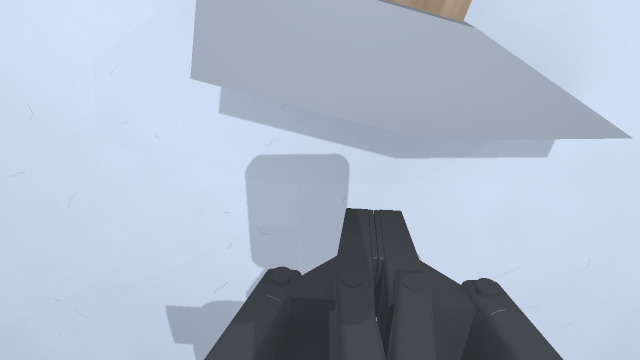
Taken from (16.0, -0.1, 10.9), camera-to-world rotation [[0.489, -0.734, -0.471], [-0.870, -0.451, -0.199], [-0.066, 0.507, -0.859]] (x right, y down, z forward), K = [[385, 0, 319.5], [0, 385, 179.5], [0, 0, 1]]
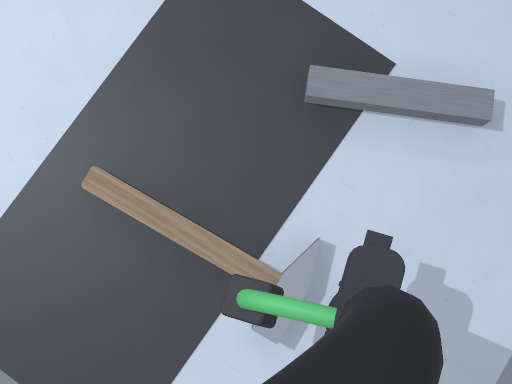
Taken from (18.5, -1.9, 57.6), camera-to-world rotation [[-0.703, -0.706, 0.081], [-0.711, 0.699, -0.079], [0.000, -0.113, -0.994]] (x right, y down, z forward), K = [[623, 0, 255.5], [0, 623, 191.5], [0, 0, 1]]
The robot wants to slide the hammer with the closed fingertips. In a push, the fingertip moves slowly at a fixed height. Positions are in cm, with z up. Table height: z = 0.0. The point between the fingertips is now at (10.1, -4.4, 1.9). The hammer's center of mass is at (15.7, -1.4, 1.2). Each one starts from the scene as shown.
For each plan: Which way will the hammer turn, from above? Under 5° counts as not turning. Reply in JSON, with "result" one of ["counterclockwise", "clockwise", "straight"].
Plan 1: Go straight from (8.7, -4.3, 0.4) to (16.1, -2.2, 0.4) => {"result": "counterclockwise"}
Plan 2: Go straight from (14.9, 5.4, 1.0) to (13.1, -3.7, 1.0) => {"result": "counterclockwise"}
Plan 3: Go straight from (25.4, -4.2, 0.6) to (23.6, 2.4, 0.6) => {"result": "counterclockwise"}
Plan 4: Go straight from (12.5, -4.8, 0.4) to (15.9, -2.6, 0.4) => {"result": "counterclockwise"}
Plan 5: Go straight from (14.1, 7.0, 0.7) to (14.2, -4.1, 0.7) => {"result": "counterclockwise"}
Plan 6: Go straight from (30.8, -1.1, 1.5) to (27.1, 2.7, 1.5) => {"result": "counterclockwise"}
